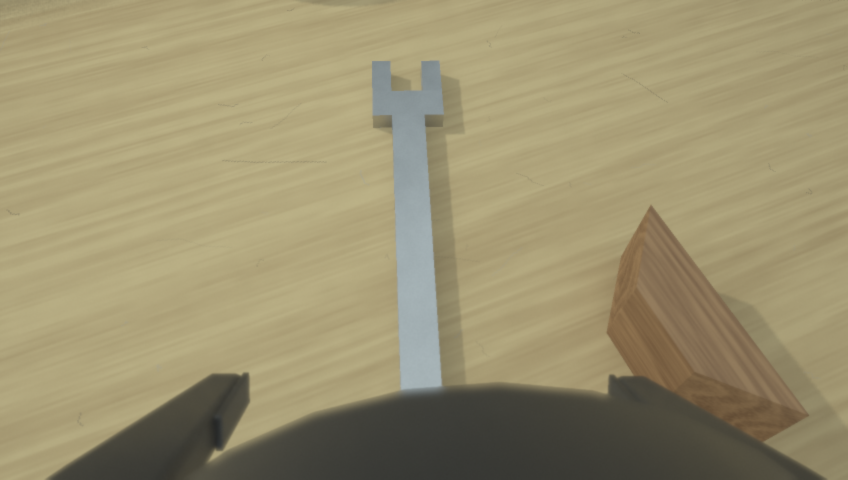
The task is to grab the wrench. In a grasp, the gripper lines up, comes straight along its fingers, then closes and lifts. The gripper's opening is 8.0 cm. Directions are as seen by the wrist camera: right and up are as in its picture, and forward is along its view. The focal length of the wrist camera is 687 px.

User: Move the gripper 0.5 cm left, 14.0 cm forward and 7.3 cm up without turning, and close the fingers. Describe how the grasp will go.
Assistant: The fingers miss it, and close on air.
